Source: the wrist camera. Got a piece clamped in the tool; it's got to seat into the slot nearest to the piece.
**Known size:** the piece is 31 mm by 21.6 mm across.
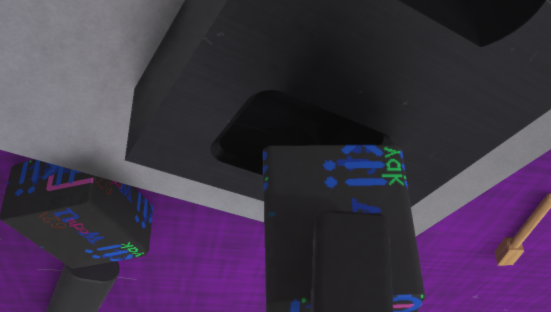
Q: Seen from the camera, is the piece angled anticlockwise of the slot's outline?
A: Yes

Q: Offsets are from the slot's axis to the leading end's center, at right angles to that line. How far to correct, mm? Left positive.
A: 6 mm

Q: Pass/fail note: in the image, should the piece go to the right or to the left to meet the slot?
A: To the left

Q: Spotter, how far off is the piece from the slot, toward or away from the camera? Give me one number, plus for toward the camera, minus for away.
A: -1 mm

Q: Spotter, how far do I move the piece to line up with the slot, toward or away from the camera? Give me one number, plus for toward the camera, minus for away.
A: +1 mm

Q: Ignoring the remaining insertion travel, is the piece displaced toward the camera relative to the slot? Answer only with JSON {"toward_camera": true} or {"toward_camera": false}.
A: {"toward_camera": false}
